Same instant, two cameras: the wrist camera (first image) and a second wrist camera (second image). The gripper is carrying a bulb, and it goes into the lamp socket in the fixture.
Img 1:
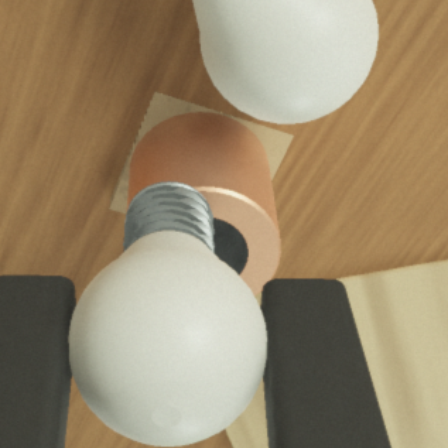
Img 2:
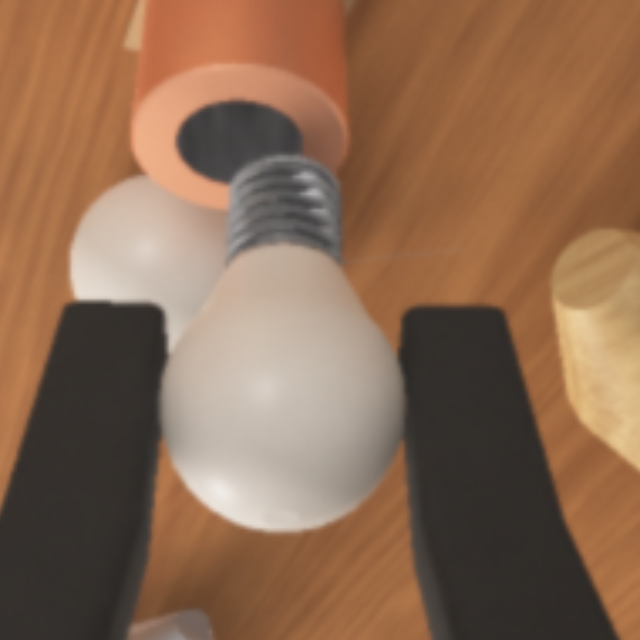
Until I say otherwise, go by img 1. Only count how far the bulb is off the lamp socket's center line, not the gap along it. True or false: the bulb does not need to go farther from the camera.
False

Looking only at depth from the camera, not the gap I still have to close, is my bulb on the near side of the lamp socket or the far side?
It's on the near side.

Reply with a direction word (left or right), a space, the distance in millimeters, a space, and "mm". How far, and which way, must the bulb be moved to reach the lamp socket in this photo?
right 4.5 mm

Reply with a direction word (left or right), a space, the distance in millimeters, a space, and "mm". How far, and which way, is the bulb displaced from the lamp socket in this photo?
left 4.5 mm

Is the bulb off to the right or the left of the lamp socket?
It's off to the left.
